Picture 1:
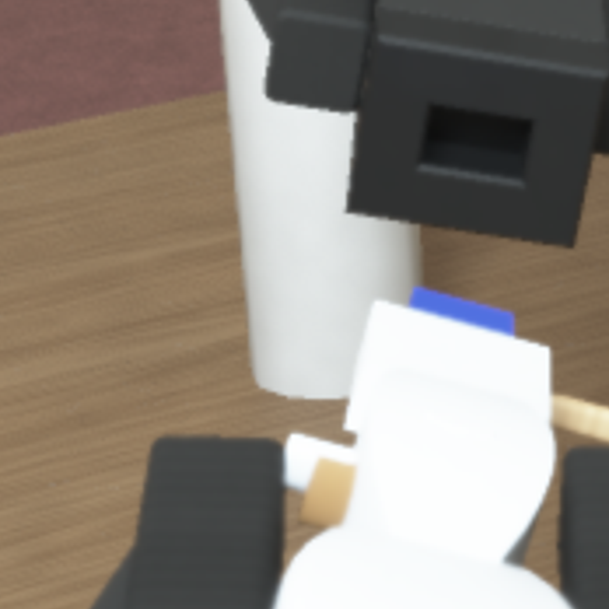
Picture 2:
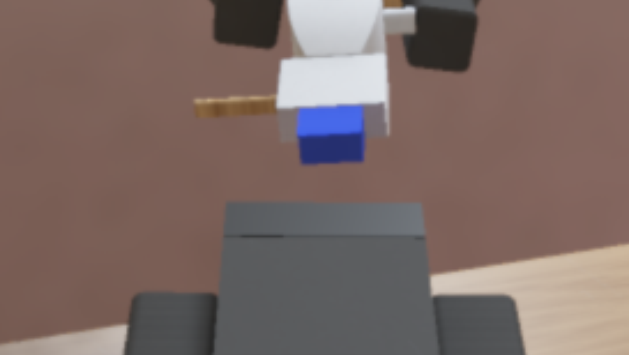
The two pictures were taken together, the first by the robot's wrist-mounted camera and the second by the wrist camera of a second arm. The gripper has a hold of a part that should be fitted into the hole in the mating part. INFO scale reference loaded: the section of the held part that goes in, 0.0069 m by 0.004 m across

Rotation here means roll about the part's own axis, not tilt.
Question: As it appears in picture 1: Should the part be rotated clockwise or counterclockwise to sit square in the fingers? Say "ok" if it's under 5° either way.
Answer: counterclockwise

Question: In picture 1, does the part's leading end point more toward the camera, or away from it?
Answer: away
